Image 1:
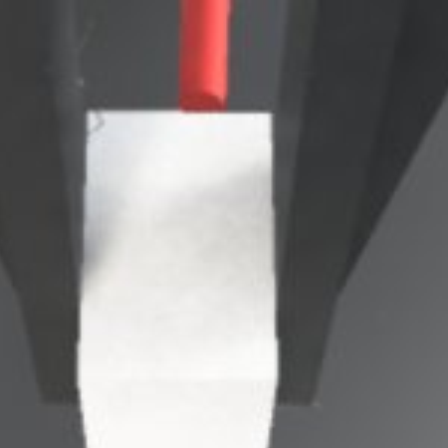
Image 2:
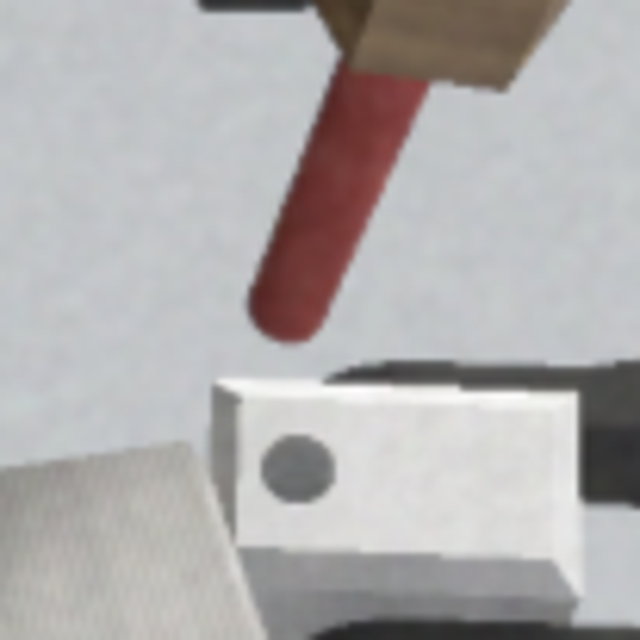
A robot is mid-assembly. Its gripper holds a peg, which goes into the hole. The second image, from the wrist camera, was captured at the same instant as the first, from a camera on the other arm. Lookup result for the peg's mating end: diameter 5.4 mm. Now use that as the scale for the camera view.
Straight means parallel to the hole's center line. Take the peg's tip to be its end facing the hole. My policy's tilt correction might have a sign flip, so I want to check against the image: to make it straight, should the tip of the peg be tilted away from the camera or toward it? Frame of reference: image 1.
The tip should be tilted toward the camera.

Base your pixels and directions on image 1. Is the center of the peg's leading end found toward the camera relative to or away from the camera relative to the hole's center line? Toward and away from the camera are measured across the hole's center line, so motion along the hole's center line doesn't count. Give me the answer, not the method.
Away

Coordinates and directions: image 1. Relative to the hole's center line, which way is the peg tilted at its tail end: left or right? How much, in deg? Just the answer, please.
Right, 2°

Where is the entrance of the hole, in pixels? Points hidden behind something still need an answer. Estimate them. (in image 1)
[180, 251]

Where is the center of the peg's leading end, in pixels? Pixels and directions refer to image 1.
[201, 106]

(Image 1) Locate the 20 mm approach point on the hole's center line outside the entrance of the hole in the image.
[181, 107]

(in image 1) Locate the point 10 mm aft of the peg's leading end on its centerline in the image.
[204, 29]

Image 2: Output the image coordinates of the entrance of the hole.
[298, 469]

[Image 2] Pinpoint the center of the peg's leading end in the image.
[285, 308]

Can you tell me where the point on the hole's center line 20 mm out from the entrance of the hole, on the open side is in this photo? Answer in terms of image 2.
[307, 351]

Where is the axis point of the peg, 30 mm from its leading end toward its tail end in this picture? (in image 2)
[391, 54]

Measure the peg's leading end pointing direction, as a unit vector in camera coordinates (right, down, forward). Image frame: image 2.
[-0.26, 0.36, 0.90]

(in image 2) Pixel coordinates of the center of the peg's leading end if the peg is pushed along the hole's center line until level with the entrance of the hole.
[278, 440]

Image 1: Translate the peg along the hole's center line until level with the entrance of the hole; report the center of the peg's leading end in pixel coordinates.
[201, 260]

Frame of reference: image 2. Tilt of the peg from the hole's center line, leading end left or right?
Left

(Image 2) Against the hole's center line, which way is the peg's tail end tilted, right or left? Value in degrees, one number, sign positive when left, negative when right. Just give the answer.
-10
